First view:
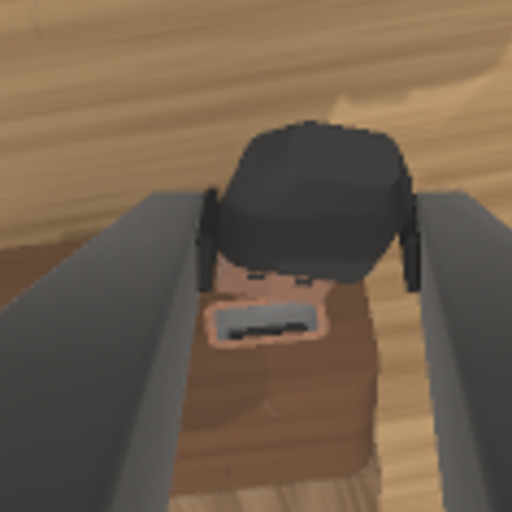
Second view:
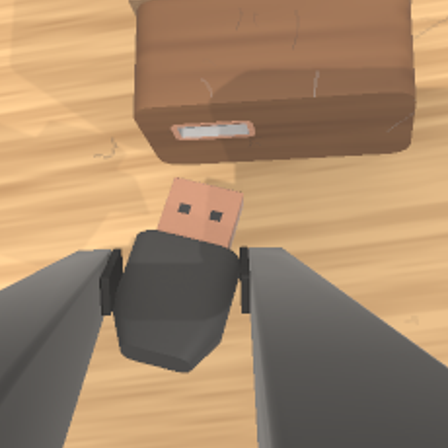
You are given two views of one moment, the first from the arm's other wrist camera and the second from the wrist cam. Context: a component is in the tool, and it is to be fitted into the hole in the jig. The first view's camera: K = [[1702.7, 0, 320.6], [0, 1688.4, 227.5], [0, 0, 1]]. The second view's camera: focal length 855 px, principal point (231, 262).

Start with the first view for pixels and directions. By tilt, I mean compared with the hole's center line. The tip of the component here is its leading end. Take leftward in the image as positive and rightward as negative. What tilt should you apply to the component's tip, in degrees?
-14°
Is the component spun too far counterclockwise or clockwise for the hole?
Clockwise
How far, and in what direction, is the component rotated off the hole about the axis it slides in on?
8 degrees clockwise
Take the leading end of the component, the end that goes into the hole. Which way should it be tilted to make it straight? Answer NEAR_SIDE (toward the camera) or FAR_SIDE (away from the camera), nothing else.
NEAR_SIDE
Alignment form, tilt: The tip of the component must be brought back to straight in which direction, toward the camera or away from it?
The tip must be brought back 14° toward the camera.
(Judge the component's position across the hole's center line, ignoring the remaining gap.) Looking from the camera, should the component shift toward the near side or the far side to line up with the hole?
Far side
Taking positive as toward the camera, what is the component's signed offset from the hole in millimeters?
+4 mm
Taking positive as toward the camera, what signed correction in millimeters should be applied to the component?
-4 mm
